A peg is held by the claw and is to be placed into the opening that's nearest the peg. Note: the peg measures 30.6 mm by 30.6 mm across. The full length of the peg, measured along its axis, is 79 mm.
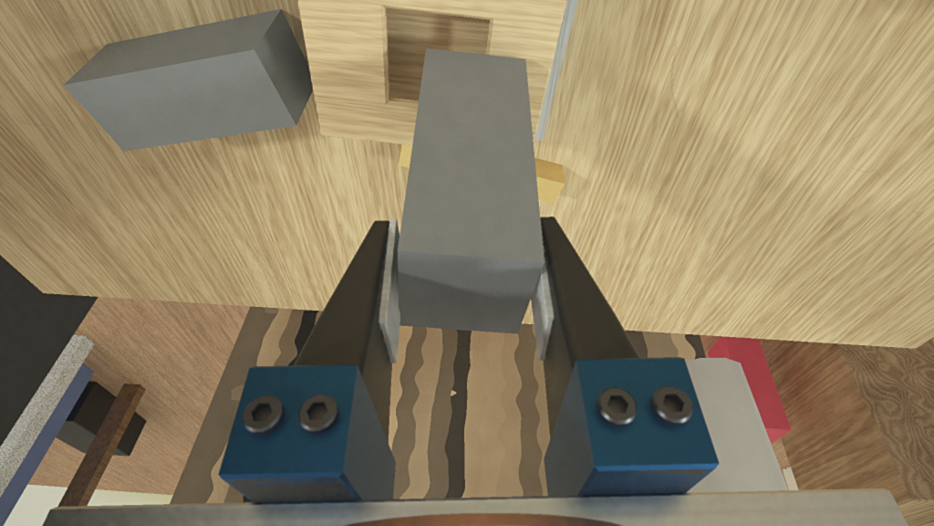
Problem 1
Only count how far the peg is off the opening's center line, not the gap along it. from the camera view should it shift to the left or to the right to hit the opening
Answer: to the left
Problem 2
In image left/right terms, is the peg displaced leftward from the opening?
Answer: No
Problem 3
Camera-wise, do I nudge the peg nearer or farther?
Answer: nearer
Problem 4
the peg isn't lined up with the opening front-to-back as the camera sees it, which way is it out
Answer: back, away from the camera
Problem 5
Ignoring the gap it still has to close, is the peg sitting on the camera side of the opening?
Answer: No
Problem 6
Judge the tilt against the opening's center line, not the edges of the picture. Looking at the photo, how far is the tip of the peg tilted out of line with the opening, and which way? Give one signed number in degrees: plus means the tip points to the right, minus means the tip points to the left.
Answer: -2°
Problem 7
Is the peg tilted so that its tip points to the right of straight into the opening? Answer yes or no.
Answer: no
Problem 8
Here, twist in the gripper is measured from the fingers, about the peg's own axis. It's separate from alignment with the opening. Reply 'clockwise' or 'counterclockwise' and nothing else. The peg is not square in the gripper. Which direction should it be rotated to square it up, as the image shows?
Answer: counterclockwise
